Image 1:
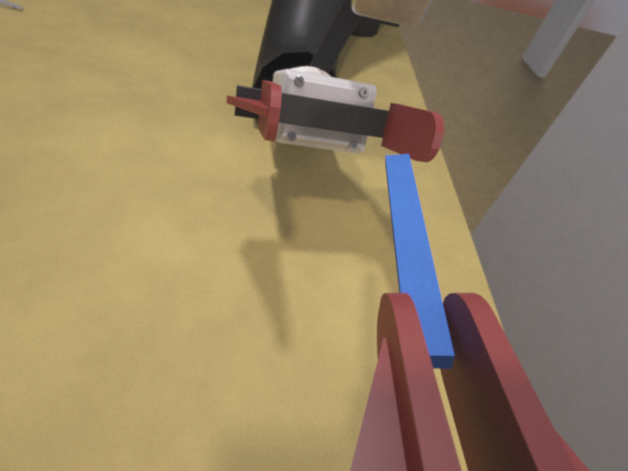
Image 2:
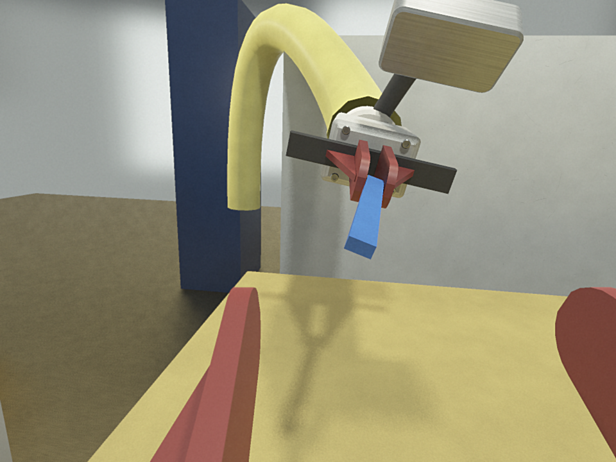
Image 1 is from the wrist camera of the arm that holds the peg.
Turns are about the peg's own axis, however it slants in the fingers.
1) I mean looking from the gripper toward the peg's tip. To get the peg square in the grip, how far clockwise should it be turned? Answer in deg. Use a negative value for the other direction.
7
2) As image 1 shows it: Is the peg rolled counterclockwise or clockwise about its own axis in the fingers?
counterclockwise
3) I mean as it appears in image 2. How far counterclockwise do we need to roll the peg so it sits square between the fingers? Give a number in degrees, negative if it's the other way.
7
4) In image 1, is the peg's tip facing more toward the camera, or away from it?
away
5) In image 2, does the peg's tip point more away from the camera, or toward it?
toward
